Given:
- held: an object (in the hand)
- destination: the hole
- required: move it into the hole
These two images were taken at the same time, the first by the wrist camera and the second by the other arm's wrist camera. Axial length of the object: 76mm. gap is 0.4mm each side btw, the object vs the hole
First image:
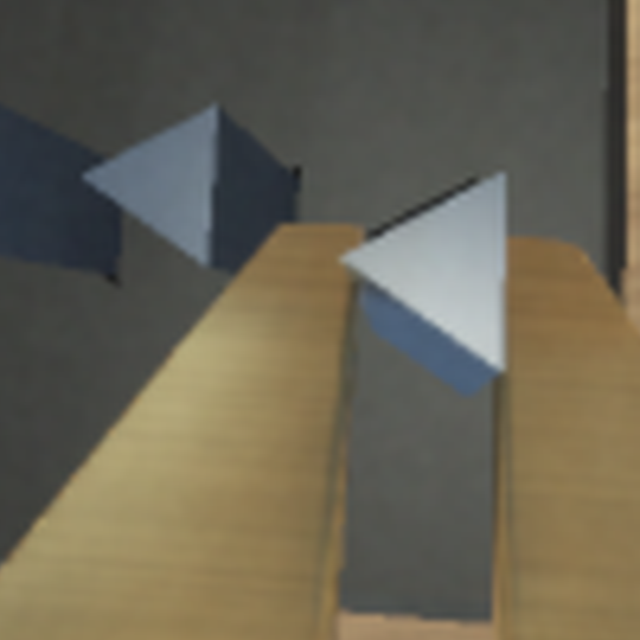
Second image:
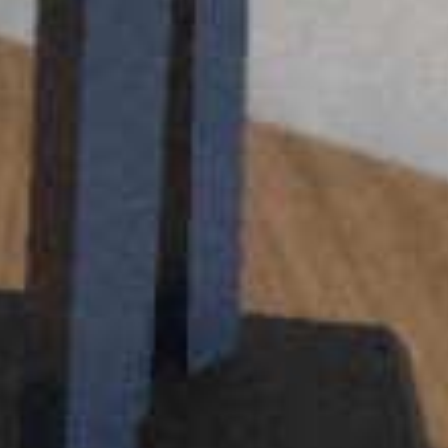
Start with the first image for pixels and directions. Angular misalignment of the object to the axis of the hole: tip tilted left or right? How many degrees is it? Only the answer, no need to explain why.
left, 1°

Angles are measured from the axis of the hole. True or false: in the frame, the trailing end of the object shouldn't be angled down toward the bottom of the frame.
False

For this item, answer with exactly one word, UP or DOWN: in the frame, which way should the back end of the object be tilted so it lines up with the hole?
DOWN

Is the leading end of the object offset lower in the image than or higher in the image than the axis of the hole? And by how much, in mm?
lower, 6.3 mm

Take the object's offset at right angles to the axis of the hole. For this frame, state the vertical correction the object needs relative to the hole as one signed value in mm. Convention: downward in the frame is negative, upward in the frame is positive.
+6.3 mm
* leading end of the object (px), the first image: (437, 336)
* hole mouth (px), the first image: (437, 241)
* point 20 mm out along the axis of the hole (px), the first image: (433, 229)
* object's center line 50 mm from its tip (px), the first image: (443, 298)
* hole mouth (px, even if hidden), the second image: (110, 352)
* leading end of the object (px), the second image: (189, 355)
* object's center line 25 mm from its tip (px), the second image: (196, 50)
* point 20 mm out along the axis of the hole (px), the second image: (122, 113)
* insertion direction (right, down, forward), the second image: [-0.03, 0.98, 0.20]
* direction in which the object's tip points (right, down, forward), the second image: [0.00, 0.98, 0.17]
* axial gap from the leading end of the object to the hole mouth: 0.3 mm
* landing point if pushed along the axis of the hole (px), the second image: (189, 359)
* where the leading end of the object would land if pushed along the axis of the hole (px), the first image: (437, 336)

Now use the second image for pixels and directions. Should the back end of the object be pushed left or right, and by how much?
Right, 2°

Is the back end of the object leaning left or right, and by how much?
Left, 2°

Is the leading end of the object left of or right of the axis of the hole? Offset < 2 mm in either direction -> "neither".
right

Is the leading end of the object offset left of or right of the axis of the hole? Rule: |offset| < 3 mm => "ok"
right
